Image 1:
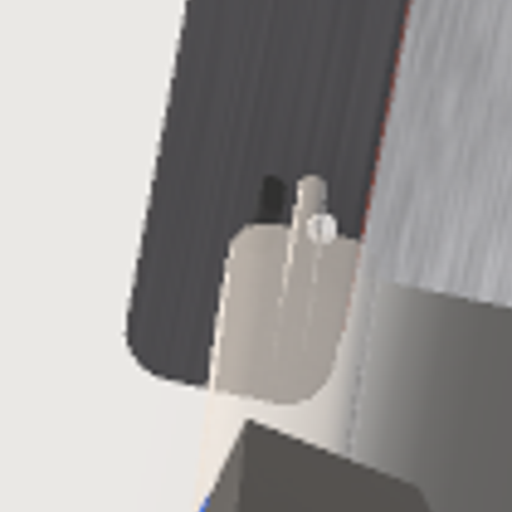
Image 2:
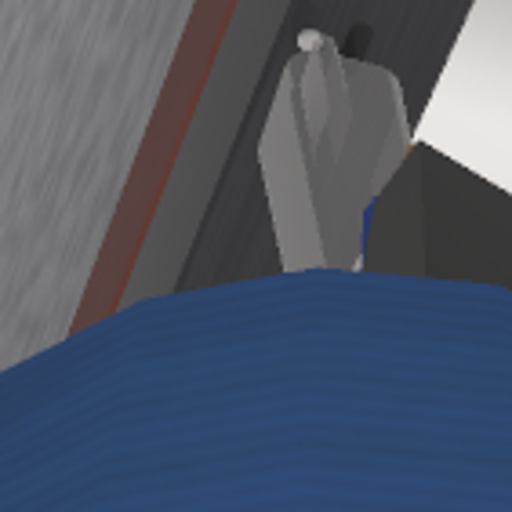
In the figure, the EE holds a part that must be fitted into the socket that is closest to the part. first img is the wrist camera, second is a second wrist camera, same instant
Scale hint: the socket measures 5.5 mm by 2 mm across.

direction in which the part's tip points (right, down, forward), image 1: [0.09, -0.36, 0.93]
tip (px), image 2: (317, 63)
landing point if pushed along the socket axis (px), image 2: (317, 55)
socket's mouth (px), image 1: (266, 216)
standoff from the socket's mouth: 1.3 mm
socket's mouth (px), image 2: (353, 50)
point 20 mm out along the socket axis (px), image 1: (238, 299)
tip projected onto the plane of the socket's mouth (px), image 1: (310, 205)
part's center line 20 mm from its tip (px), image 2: (338, 163)
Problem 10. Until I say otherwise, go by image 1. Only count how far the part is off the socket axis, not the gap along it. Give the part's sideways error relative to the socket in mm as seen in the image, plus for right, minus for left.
+2.9 mm
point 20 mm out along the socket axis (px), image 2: (367, 208)
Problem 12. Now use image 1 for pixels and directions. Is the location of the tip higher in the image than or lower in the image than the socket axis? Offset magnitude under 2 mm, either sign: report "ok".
ok
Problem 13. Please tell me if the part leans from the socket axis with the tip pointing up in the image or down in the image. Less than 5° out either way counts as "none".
up
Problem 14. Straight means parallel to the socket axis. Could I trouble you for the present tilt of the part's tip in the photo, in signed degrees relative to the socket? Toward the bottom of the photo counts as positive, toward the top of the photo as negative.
-15°
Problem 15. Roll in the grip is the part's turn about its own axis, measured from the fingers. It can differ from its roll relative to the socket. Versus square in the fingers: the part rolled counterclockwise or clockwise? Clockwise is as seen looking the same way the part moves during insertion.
counterclockwise
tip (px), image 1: (308, 209)
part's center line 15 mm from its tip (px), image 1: (292, 329)
